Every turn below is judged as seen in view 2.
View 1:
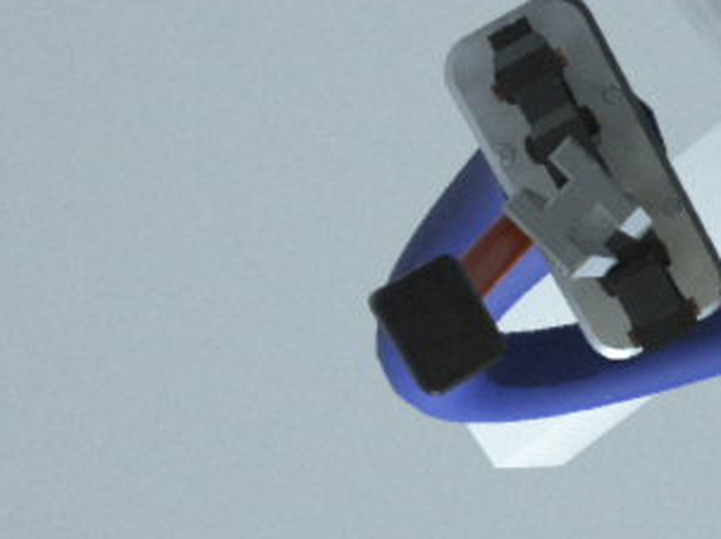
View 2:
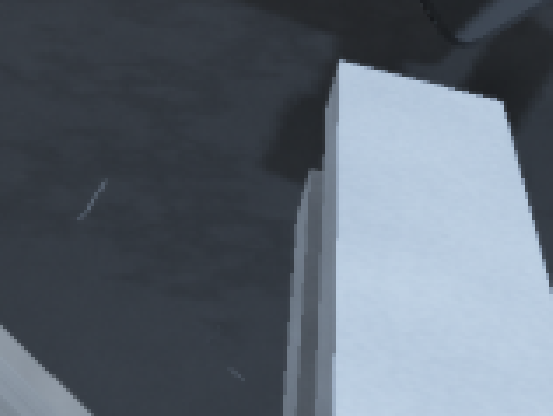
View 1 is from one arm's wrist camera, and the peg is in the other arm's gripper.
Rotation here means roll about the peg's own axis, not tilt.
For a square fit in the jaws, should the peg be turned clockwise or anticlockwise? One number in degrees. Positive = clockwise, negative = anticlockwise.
-17

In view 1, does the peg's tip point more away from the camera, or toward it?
Toward
